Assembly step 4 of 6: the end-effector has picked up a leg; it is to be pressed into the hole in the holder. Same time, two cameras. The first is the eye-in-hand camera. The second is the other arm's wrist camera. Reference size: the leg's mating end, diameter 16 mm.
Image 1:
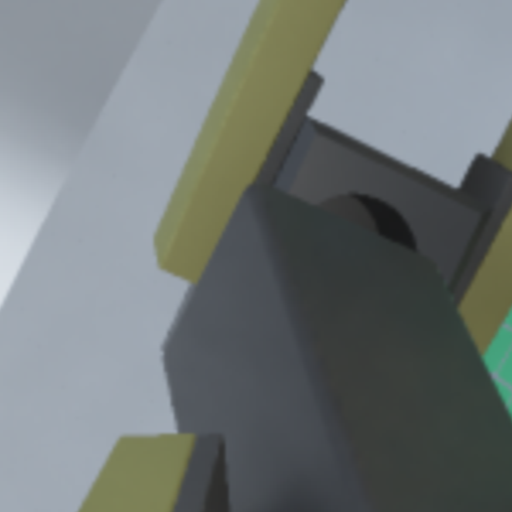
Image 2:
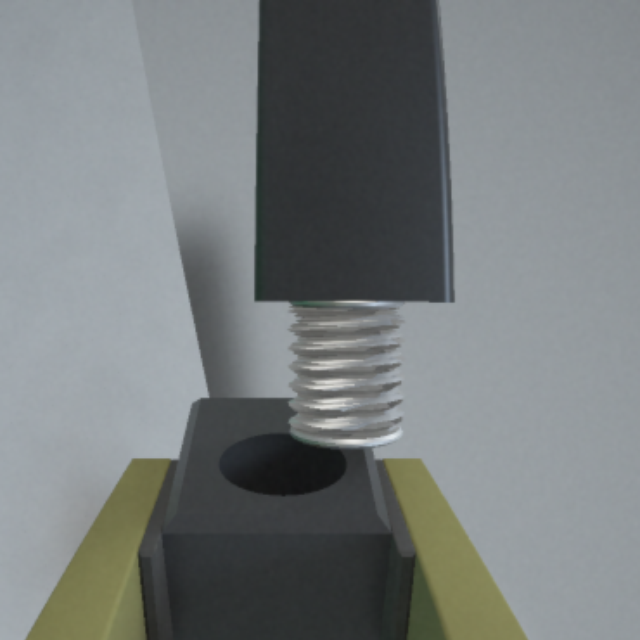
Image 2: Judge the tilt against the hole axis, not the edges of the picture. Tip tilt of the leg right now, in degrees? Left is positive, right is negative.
-2°
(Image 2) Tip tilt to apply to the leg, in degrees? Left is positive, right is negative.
+2°
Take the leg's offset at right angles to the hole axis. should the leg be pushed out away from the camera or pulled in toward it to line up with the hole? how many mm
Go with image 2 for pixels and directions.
pulled in toward the camera, 4 mm
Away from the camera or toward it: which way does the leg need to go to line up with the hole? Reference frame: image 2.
toward
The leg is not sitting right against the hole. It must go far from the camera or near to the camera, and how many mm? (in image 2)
Near to the camera, by 4 mm.
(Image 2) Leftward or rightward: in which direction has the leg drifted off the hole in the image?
Rightward
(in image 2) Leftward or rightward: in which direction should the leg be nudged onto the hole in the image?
Leftward
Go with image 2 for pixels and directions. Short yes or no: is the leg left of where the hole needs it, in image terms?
No
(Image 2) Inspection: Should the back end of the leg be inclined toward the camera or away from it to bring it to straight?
The back end should be inclined 13° toward the camera.
